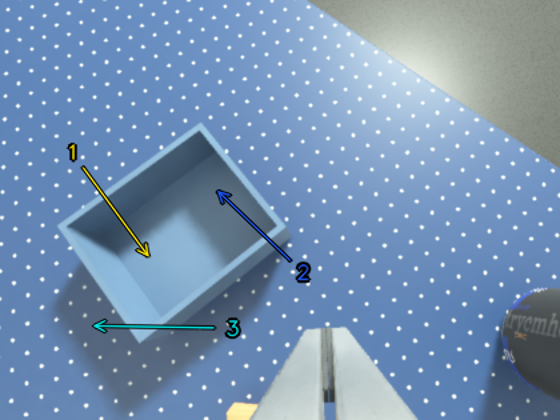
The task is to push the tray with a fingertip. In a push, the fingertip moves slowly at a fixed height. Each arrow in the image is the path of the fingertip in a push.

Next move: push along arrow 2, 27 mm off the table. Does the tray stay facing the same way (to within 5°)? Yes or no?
No
